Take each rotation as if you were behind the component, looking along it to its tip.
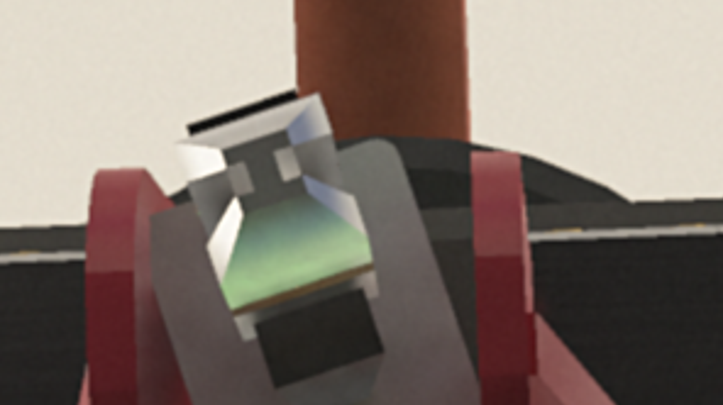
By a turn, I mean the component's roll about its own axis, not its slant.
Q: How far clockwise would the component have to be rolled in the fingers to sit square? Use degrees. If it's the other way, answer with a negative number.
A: -17
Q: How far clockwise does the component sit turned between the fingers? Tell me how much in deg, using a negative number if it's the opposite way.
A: +17
